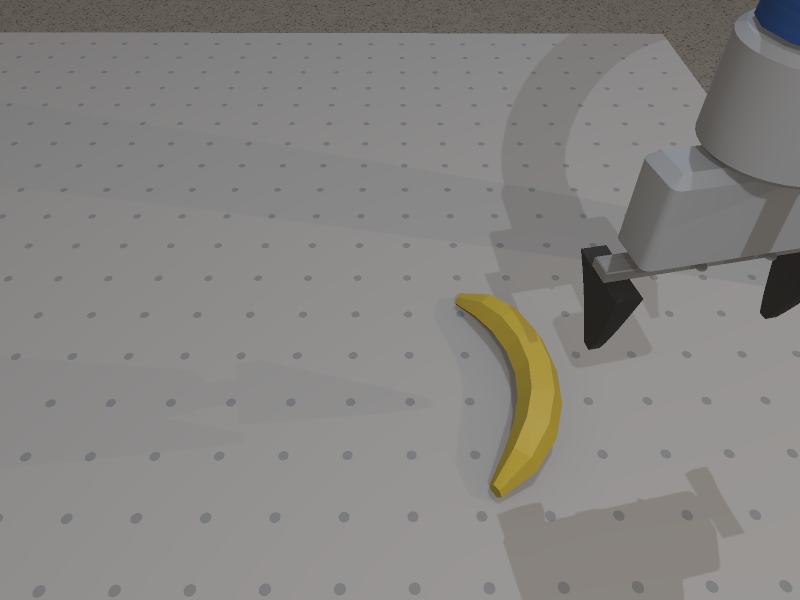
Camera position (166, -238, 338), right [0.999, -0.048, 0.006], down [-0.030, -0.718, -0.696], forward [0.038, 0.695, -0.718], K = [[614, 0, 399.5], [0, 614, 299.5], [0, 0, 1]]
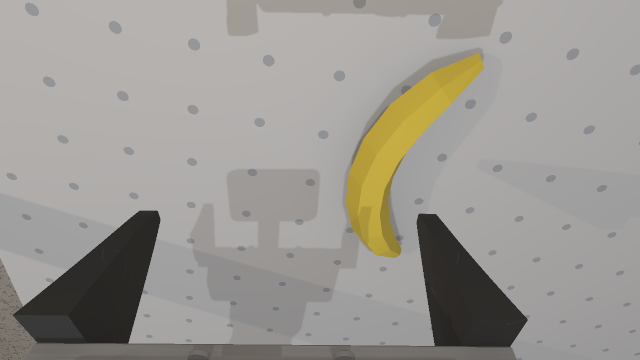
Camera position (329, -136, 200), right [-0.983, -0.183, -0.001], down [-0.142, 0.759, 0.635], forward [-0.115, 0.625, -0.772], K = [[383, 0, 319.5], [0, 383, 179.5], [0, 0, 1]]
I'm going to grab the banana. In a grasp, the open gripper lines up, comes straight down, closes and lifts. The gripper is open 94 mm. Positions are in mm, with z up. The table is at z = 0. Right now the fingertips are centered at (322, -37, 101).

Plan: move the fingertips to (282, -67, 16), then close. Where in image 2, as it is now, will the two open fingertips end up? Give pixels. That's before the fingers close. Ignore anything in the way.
(293, 63) and (482, 65)

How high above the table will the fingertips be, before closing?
16 mm

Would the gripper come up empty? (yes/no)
yes
